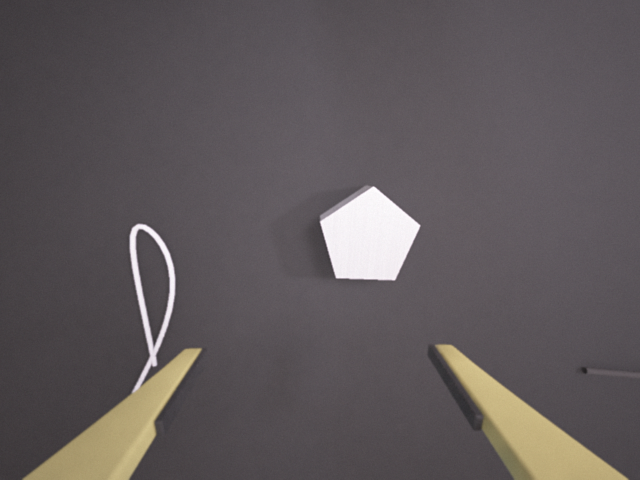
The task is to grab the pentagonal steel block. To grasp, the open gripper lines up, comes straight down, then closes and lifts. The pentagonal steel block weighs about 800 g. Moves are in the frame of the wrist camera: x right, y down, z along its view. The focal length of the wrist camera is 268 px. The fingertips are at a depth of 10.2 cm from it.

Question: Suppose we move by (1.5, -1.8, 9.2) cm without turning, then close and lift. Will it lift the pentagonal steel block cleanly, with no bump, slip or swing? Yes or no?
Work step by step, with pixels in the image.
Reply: Open fingertips: (283, 274) and (397, 272)
Their height above the table: 3.7 cm
Way in: clear.
Between the pads: nothing. They close 0.7 cm short of it.
Answer: No
